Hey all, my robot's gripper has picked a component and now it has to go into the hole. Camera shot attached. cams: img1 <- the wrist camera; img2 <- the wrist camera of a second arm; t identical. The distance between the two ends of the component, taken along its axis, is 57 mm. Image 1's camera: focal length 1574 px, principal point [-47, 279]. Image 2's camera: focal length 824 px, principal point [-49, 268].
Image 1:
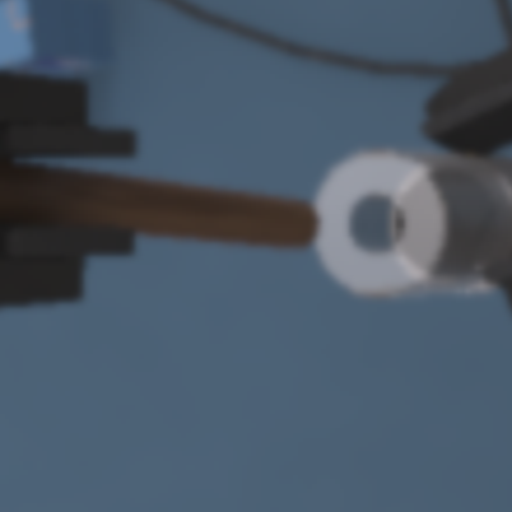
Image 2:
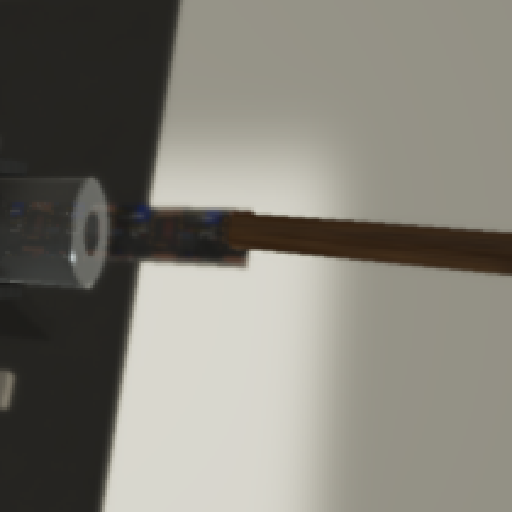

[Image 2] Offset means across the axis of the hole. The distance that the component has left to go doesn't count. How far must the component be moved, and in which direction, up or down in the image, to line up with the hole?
1.4 mm down
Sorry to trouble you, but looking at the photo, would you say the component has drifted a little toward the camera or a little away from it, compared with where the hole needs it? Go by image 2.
toward
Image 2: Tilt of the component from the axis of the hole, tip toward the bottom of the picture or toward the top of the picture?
up
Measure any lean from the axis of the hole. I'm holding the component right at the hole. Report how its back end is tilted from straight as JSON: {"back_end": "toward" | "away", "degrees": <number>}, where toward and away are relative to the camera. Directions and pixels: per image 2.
{"back_end": "toward", "degrees": 2}
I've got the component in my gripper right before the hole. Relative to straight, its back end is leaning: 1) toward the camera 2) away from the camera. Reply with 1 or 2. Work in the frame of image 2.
1
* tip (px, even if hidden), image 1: [301, 225]
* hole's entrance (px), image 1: [376, 223]
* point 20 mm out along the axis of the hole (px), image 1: [284, 224]
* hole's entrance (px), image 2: [91, 233]
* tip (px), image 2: [228, 229]
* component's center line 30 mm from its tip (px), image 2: [471, 250]
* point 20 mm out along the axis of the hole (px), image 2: [220, 238]
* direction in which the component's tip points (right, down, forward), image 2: [-0.86, -0.11, 0.51]
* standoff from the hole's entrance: 21.4 mm
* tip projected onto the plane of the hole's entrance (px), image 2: [86, 224]
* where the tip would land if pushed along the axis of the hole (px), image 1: [399, 224]
